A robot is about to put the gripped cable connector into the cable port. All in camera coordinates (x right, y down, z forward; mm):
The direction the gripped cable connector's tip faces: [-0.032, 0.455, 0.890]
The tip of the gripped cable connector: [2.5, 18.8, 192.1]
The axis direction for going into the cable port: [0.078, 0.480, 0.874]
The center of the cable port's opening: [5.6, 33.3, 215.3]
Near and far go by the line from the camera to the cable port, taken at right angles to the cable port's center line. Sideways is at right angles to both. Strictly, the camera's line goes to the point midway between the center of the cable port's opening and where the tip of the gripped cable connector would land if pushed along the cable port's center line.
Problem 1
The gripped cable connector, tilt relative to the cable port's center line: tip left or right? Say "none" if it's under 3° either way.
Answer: Left

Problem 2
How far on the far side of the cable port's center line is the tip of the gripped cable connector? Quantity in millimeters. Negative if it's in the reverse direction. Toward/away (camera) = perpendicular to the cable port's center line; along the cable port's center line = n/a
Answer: 2

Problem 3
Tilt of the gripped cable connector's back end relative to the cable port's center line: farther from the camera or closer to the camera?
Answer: Closer

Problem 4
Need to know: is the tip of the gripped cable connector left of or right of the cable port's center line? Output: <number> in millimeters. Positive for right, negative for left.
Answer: -1
